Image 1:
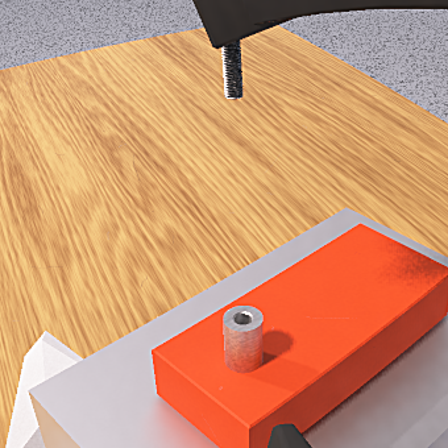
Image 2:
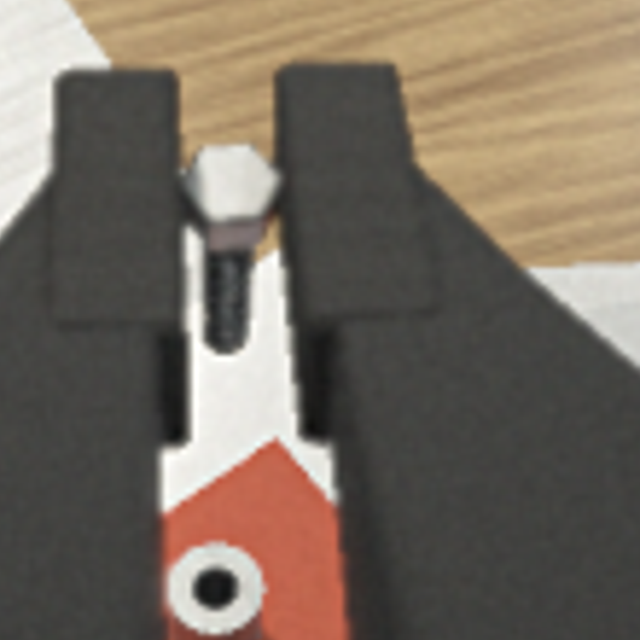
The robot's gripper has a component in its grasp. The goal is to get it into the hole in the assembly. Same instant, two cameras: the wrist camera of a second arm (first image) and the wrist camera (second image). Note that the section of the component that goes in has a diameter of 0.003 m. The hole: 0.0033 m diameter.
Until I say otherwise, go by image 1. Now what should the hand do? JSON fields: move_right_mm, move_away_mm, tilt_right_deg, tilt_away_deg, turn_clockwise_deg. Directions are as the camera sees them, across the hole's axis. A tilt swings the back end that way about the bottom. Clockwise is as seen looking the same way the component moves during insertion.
{"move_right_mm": 0.1, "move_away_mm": 0.0, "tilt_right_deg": 0, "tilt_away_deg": 0, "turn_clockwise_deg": 0}

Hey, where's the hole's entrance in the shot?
(243, 318)

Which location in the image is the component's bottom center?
(233, 96)

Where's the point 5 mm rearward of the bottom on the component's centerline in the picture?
(232, 66)

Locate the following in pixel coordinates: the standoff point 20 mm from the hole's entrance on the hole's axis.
(240, 229)

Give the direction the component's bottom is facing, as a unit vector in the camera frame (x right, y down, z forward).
[0.11, 0.82, 0.57]

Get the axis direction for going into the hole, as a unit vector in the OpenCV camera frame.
[0.11, 0.82, 0.57]

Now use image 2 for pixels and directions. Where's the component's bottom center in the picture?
(225, 333)

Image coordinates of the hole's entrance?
(215, 588)

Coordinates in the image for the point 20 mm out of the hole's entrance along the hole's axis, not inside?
(219, 494)

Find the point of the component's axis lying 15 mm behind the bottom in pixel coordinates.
(230, 198)

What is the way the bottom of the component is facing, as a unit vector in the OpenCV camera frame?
[0.00, 0.64, 0.77]

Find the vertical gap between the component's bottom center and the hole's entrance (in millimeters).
44.6 mm

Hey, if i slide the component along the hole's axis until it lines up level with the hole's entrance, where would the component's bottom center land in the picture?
(215, 586)

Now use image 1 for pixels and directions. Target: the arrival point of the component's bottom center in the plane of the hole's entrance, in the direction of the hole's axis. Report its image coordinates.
(242, 318)

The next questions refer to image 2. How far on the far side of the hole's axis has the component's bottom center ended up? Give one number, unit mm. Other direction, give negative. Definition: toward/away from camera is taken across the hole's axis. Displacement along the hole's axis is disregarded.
0.1
